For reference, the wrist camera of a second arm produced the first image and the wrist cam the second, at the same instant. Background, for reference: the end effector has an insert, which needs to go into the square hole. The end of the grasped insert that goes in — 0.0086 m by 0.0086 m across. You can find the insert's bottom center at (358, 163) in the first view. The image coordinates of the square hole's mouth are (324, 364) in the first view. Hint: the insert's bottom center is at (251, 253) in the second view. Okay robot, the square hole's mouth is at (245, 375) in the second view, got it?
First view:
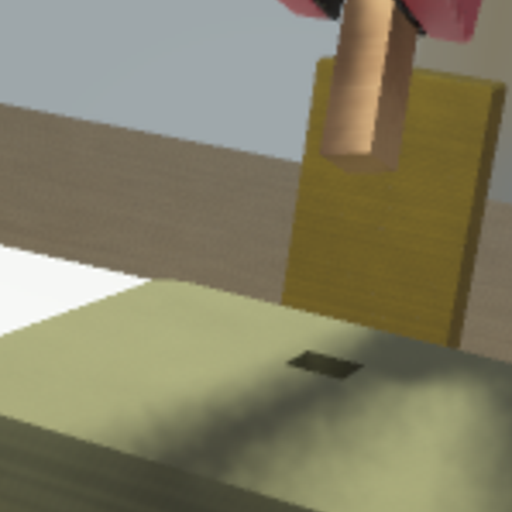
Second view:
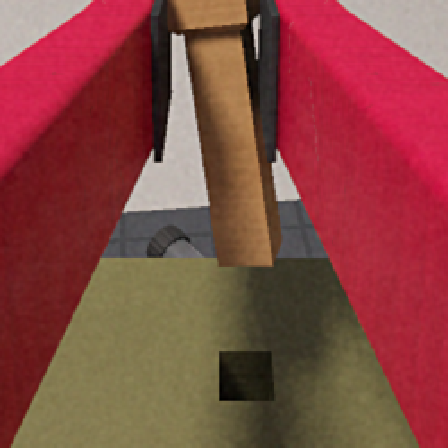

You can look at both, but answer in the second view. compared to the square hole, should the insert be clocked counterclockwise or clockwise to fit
counterclockwise
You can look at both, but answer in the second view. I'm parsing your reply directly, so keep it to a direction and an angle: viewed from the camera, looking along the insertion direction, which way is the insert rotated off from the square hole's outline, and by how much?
clockwise 13°
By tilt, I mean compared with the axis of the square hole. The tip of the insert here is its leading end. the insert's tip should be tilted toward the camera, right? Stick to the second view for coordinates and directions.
no
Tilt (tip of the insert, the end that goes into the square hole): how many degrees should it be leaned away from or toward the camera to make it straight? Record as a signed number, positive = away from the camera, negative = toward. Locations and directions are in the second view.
24°
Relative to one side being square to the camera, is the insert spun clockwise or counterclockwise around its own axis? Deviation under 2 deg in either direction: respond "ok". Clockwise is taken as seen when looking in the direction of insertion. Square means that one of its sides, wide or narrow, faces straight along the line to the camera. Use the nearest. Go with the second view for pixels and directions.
Clockwise
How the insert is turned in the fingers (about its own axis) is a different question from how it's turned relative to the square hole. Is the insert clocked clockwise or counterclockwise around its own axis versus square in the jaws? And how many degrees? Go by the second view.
15 deg clockwise
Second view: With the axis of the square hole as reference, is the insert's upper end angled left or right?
Left
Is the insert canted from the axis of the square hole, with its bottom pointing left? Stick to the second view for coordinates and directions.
No
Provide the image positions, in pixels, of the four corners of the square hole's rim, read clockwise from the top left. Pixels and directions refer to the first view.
(283, 364), (307, 350), (364, 365), (343, 380)
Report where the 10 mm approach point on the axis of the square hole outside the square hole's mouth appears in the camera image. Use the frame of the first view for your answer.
(334, 303)
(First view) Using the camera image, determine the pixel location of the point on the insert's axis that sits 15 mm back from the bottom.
(373, 69)
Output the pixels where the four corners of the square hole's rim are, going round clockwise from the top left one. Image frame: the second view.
(218, 351), (271, 351), (275, 401), (218, 401)
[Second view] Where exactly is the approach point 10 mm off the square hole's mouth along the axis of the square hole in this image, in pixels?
(247, 341)
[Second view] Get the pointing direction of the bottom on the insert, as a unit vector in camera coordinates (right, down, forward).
[0.14, 0.98, 0.15]
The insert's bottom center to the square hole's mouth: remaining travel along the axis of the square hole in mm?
31.9 mm
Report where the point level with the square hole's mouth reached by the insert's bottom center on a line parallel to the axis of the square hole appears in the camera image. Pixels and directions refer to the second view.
(246, 373)
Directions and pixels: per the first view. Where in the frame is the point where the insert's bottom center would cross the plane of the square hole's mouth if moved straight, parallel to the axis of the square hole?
(326, 364)
